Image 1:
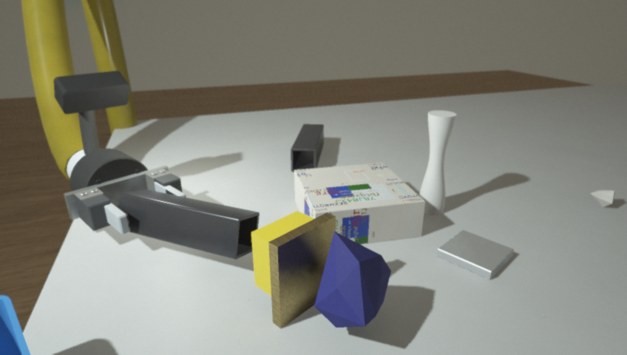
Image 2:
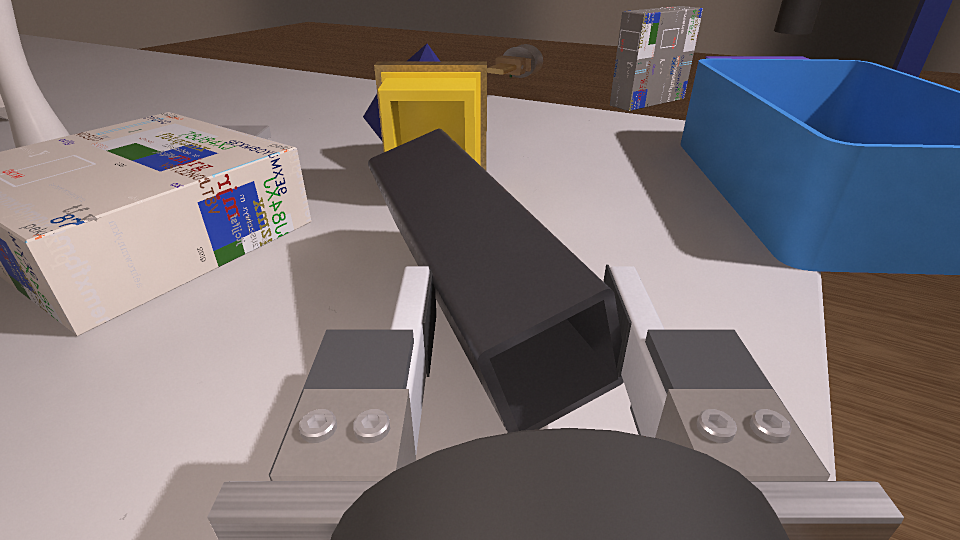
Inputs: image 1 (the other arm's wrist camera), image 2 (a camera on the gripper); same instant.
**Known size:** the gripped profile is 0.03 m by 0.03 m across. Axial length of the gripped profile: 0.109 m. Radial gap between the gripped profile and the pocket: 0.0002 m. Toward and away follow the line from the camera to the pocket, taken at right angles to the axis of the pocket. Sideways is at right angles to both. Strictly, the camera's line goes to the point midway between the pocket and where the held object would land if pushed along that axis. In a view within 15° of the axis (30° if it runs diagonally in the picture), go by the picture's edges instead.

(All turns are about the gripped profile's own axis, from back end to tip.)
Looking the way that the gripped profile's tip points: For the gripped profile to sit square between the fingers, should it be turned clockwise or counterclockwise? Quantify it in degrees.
Clockwise, 17°

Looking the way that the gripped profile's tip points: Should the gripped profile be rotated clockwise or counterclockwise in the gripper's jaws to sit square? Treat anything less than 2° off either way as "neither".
Clockwise

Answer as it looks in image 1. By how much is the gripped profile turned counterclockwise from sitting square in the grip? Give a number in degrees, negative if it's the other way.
-17
